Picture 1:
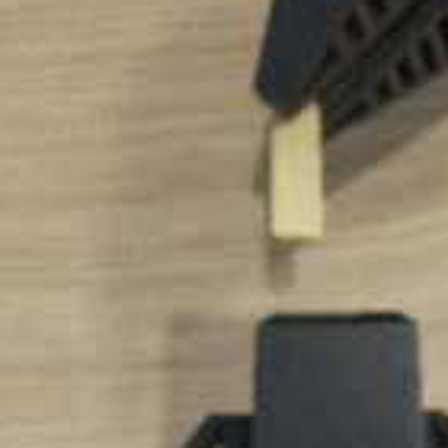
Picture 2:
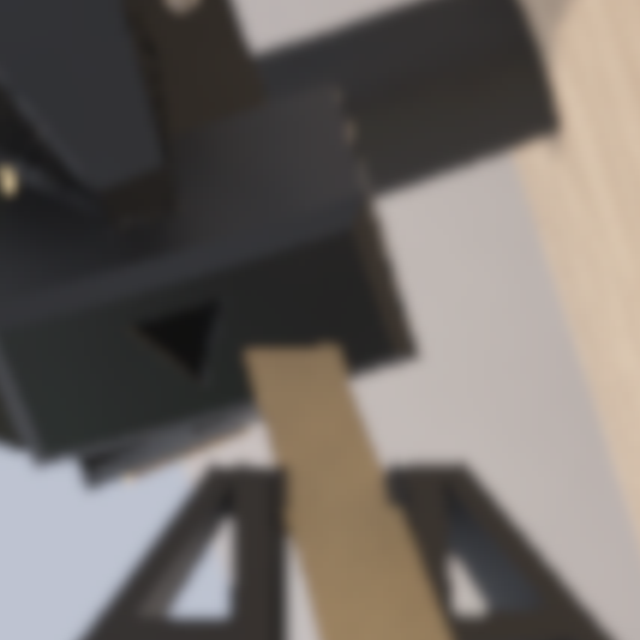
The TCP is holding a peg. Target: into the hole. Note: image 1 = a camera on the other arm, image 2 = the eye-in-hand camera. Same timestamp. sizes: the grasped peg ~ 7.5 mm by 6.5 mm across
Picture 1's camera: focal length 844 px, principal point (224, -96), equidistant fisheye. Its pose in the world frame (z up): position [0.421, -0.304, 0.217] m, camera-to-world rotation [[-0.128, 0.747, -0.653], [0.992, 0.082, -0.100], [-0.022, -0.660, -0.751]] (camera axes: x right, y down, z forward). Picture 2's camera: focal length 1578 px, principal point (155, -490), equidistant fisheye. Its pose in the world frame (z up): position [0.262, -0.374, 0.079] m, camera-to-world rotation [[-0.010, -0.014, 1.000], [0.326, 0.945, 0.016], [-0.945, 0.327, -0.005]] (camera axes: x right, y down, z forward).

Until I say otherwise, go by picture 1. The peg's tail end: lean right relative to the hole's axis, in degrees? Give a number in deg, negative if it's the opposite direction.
0
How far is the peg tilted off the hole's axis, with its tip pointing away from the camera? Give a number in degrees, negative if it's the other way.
-5
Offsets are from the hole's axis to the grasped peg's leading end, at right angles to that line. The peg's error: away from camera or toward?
Away from the camera.
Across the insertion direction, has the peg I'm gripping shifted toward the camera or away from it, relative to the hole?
It has shifted away from the camera.
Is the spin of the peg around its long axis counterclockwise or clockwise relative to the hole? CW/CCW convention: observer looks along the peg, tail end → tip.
Clockwise
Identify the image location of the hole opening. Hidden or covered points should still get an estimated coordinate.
(312, 338)
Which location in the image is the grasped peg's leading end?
(294, 241)
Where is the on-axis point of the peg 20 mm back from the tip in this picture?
(292, 130)
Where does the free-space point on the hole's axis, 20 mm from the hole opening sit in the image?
(311, 205)
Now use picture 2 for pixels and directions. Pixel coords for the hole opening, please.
(184, 337)
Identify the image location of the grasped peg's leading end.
(290, 372)
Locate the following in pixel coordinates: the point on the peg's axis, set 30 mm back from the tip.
(346, 554)
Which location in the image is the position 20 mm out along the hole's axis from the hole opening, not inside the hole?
(179, 437)
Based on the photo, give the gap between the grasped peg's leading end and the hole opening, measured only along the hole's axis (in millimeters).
18 mm
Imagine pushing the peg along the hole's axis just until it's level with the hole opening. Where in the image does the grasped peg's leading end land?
(282, 289)
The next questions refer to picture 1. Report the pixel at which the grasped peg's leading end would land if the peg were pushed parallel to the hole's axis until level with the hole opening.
(294, 351)
